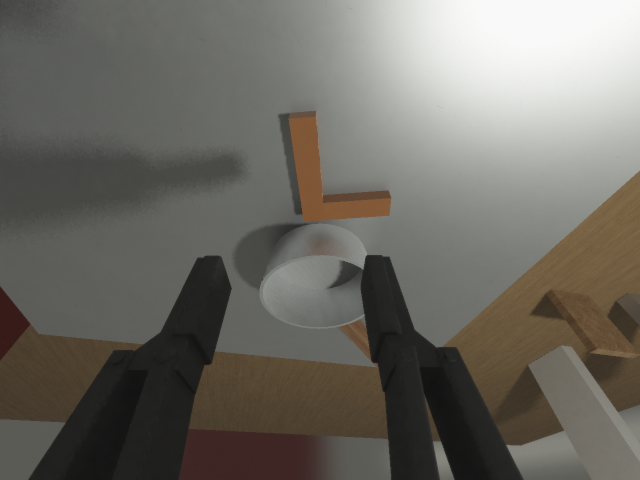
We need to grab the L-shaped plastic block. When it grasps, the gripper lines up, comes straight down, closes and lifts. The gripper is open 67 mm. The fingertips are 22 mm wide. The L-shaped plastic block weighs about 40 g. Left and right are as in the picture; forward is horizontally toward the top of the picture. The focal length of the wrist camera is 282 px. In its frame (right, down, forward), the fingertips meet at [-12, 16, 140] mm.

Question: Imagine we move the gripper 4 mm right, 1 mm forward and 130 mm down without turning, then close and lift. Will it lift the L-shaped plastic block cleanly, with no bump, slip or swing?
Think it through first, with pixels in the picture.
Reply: Open fingertips: [266, 153] and [347, 153]
Their height above the table: 8 mm
Way in: clear.
The fingers overlap it by 5 mm from their tips.
Width at the pads: 21 mm
Once gripped, the pads press on it head-on.
Weight: about 40 g
Center of mass: [328, 186], 37 mm horizontally from the middle of where it's gripped
The pads can hold that.
Answer: Yes.
